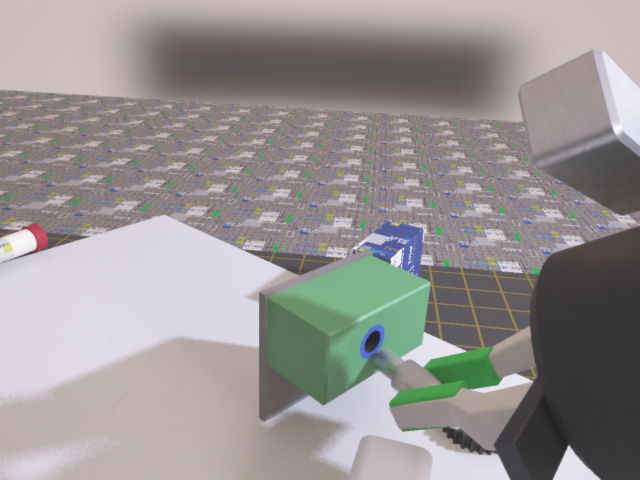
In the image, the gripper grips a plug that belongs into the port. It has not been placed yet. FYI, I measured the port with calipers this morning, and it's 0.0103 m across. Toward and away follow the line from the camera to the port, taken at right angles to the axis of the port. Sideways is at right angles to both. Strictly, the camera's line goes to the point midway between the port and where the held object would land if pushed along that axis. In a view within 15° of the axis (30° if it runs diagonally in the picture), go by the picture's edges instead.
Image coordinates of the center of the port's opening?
(372, 341)

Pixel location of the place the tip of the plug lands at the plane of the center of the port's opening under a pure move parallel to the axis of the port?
(377, 355)

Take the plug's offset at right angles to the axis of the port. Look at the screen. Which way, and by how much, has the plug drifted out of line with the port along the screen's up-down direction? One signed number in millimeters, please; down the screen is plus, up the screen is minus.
+4.0 mm

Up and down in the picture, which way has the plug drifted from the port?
Down

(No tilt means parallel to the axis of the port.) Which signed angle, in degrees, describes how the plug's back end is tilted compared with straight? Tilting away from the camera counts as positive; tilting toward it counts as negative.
-4°

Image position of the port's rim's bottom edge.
(366, 352)

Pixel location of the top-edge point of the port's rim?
(378, 330)

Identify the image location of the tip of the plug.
(380, 357)

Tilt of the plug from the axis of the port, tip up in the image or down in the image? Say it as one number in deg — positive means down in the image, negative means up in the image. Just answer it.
-5

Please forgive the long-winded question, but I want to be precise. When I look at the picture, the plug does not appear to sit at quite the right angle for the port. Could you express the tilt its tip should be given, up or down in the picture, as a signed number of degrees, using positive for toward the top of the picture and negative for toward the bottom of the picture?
-5°

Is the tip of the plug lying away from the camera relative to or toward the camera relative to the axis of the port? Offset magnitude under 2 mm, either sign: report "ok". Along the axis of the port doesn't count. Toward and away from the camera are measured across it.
away

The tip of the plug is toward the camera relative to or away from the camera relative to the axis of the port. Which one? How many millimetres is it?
away, 9.1 mm

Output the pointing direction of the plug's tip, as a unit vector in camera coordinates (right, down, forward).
[-0.61, -0.36, 0.71]
